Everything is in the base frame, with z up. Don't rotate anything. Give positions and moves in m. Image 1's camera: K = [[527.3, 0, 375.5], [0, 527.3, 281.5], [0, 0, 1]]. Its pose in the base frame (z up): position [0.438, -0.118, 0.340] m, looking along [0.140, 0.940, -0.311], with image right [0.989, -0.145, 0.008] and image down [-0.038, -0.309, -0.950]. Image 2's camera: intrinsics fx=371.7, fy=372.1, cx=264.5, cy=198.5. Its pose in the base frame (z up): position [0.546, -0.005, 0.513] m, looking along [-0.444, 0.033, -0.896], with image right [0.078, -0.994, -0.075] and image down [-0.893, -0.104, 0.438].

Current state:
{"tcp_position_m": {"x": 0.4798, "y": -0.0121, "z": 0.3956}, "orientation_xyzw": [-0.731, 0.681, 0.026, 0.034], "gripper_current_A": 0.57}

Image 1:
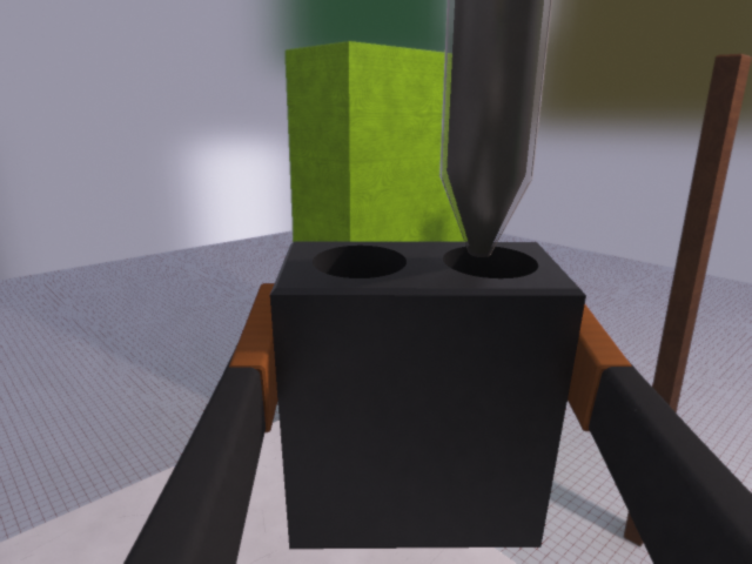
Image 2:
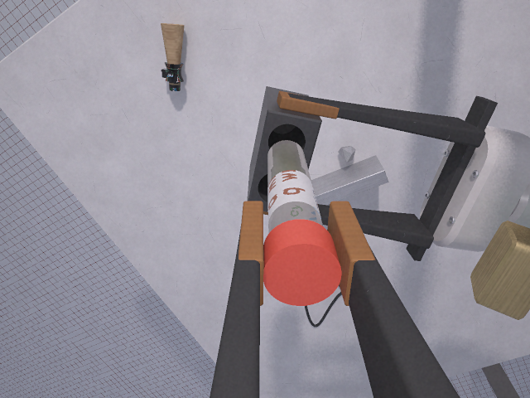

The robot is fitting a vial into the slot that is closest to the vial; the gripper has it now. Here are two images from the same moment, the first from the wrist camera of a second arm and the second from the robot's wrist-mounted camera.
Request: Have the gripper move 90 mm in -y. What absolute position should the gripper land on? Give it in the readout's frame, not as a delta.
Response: {"x": 0.4798, "y": -0.1021, "z": 0.3956}
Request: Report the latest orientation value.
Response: [-0.731, 0.681, 0.026, 0.034]
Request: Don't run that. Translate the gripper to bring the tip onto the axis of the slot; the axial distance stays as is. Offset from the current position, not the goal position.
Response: {"x": 0.0021, "y": -0.0013, "z": -0.0001}
